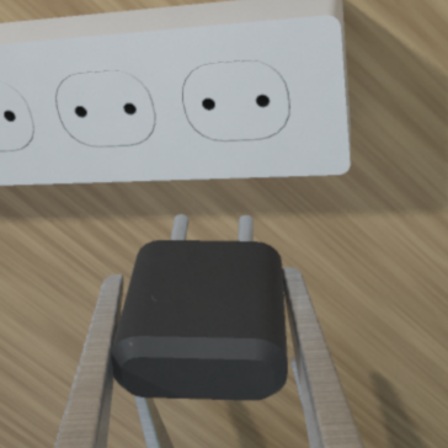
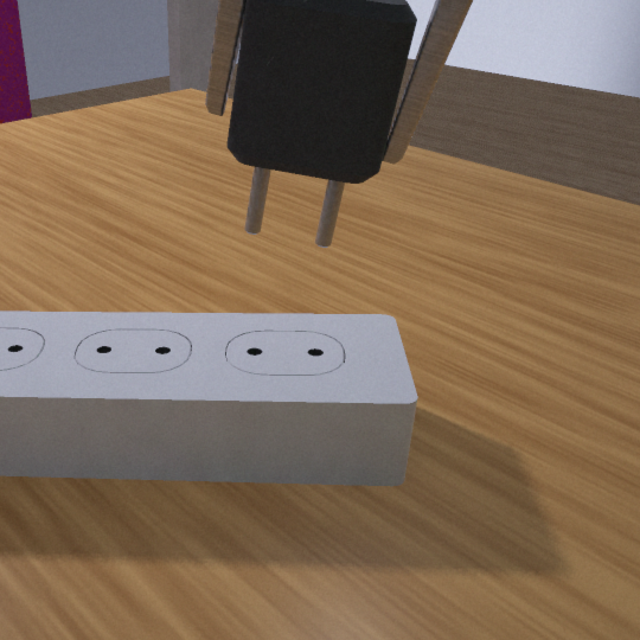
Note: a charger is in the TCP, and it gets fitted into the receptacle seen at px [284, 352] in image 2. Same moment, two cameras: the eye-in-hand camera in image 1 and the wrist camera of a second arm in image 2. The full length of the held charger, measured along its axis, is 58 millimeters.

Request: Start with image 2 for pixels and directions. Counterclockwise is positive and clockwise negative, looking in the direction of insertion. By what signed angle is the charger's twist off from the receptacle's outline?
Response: -8°
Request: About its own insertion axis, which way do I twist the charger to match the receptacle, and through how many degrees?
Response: Counterclockwise, through 8 degrees.
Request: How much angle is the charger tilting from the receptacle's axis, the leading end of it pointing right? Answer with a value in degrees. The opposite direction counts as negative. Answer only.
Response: -8
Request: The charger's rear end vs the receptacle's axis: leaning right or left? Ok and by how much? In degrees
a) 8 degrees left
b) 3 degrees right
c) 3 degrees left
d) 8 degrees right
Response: d
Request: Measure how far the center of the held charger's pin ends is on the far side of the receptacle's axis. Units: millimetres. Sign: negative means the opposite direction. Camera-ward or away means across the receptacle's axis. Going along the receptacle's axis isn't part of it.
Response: -18.2
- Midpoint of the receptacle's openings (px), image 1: (235, 102)
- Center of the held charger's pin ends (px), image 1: (213, 219)
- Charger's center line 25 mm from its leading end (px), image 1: (208, 276)
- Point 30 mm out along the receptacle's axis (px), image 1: (218, 143)
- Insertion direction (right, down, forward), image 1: [0.18, -0.45, 0.87]
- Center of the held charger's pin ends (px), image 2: (287, 238)
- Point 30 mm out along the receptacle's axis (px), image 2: (289, 260)
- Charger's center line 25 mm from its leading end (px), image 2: (305, 142)
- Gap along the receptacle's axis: 43.5 mm
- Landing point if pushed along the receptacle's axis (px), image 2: (280, 380)
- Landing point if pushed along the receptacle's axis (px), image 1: (237, 149)
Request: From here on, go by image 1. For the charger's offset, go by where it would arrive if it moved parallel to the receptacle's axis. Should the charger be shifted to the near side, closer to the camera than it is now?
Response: Yes
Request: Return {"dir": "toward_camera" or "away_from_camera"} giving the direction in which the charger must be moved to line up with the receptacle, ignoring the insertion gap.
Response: {"dir": "toward_camera"}
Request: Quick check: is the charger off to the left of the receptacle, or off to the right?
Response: It's off to the right.
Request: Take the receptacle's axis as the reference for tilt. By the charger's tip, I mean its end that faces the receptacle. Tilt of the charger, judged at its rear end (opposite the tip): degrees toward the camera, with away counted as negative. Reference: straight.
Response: 2°
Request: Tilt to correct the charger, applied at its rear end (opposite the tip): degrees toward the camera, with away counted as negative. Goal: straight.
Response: -2°
